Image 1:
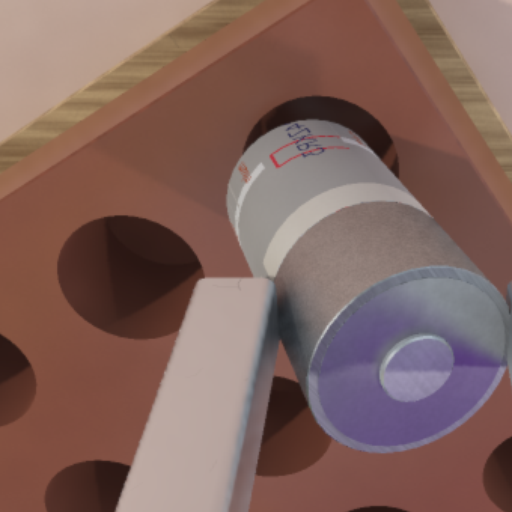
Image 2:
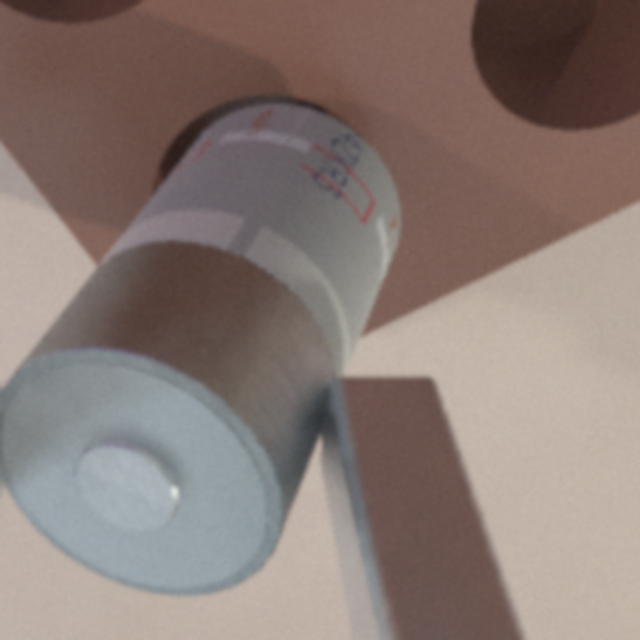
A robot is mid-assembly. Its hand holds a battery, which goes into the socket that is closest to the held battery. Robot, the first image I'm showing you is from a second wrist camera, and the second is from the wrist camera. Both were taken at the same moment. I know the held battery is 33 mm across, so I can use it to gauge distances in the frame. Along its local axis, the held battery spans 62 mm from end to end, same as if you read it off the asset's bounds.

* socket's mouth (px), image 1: (320, 169)
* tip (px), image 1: (304, 193)
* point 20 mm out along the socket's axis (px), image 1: (312, 214)
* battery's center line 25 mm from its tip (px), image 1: (341, 249)
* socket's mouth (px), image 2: (264, 197)
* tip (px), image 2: (287, 207)
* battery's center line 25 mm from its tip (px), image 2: (235, 298)
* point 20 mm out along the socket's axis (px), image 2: (275, 267)
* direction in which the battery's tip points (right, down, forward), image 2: [0.36, -0.49, 0.80]
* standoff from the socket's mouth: 6.9 mm
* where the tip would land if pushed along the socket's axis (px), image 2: (283, 185)
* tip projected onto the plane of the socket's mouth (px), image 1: (307, 178)
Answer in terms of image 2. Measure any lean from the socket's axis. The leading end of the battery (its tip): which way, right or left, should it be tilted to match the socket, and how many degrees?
Left, 21°
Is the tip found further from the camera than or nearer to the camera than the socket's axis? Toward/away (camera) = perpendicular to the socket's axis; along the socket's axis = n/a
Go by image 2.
nearer
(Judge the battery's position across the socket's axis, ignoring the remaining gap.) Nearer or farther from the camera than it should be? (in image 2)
nearer
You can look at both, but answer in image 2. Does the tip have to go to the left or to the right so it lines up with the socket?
left
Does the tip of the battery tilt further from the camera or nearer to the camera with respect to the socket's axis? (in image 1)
further
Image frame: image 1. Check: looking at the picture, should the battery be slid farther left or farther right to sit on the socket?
Farther right
